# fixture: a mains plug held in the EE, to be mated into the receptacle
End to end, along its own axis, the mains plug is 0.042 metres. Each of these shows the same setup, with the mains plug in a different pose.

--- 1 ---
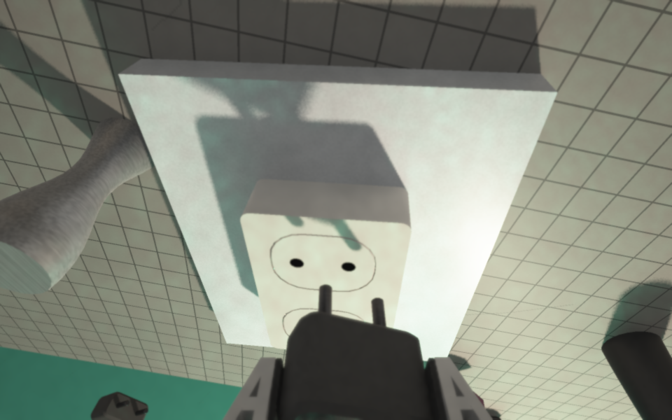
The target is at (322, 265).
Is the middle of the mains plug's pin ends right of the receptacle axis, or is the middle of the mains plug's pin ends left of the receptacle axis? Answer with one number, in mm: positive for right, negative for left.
+11.5

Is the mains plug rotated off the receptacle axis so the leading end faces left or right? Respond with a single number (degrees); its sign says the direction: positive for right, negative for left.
-5

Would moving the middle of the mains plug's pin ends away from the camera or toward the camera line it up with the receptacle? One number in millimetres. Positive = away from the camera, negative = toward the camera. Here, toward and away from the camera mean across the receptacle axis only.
+1.3

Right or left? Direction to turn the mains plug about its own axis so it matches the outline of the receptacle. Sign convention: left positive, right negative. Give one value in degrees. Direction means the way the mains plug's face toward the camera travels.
+22

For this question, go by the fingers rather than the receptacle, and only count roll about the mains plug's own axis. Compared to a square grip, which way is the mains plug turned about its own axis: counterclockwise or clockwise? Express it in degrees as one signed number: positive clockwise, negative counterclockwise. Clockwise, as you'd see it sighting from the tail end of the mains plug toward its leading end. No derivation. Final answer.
+22

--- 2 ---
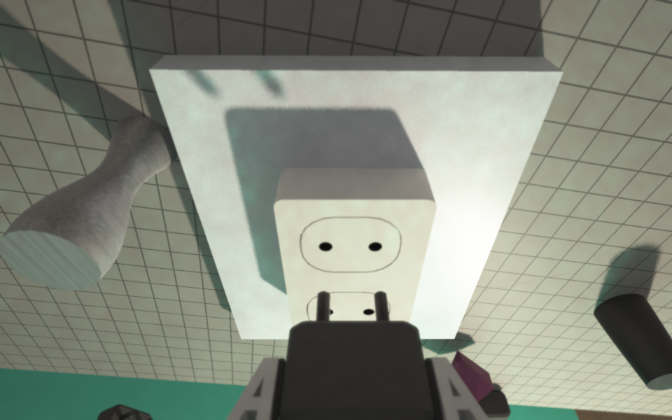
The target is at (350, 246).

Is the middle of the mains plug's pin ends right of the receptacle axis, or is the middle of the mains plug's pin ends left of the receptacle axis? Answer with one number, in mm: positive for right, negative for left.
0.0

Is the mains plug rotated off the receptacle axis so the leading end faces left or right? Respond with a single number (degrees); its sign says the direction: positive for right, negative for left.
0

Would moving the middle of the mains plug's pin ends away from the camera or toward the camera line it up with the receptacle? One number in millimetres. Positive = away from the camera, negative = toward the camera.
0.0

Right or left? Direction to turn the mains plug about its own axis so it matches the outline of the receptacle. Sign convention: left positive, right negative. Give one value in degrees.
0

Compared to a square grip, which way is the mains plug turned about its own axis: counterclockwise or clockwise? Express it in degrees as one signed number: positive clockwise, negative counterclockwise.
0

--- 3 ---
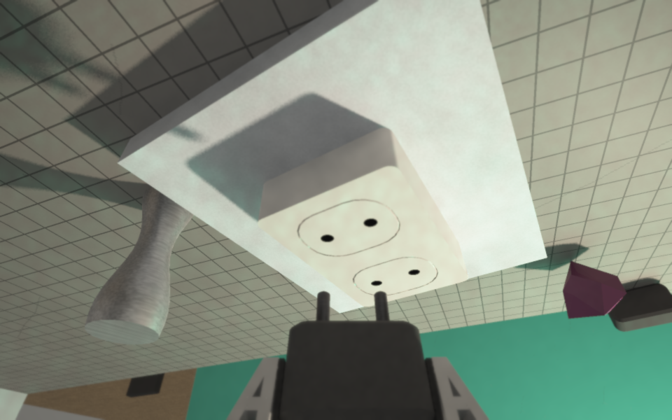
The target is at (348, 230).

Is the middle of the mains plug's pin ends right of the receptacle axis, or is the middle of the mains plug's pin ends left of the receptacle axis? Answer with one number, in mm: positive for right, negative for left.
+0.2

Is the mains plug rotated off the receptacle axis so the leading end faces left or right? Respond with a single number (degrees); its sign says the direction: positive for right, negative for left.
+1

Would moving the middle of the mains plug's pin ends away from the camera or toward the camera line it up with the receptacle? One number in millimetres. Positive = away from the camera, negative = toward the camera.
-0.4

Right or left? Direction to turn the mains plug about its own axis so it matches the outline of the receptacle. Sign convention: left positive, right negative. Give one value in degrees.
+31

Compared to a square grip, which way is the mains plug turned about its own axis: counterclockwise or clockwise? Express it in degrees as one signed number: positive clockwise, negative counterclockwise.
0

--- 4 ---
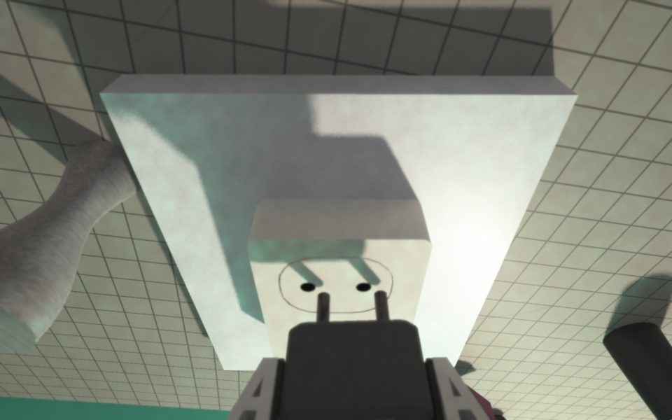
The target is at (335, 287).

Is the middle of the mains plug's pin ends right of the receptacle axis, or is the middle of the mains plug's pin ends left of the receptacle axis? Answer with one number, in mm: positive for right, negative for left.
+5.5

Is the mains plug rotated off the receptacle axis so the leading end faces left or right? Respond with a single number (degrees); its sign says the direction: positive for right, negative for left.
0

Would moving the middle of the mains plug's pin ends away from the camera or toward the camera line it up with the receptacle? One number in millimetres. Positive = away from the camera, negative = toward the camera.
-0.7

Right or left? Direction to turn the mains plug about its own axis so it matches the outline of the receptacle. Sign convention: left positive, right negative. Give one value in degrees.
-3

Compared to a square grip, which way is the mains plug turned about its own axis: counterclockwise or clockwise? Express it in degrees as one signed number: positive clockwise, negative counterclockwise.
-3

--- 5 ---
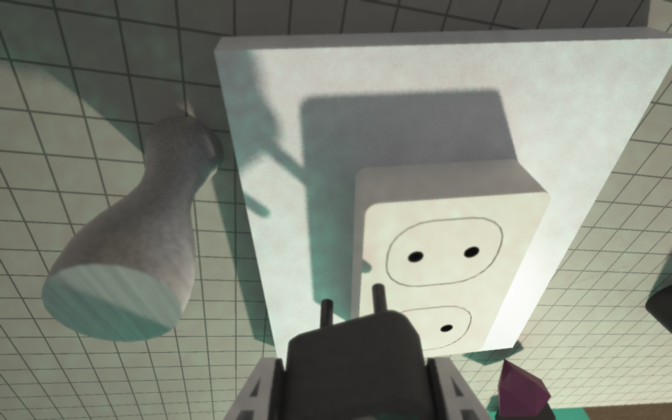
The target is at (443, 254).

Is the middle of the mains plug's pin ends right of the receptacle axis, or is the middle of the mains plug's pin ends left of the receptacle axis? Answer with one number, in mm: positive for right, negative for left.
-32.9

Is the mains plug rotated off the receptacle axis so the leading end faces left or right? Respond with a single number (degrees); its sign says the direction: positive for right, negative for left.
+7

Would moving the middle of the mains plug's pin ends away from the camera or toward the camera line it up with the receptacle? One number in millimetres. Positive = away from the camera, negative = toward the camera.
-3.1

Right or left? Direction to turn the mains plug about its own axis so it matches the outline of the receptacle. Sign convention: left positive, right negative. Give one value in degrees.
-27

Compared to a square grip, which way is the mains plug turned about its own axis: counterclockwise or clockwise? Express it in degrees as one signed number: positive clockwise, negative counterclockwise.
-27

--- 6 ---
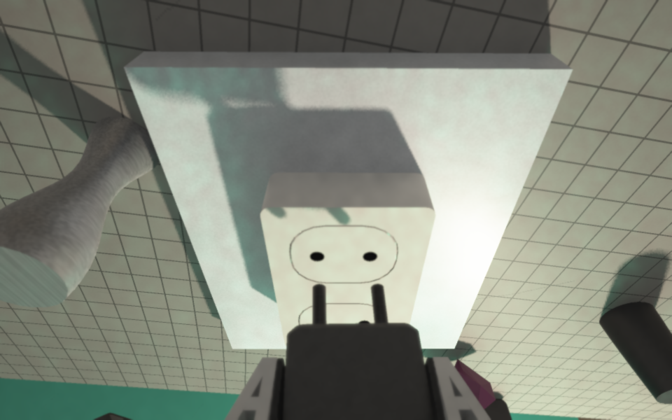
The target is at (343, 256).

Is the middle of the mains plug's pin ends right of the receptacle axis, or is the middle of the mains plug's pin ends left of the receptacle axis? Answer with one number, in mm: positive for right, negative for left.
+1.4

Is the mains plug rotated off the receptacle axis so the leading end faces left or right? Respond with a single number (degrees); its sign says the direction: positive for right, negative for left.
-2

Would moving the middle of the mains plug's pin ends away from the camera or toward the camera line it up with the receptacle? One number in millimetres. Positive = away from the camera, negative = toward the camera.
+1.5

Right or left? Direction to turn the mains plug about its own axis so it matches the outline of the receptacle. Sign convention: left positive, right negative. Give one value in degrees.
+5

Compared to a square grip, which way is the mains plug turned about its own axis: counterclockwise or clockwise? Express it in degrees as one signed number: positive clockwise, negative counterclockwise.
+5
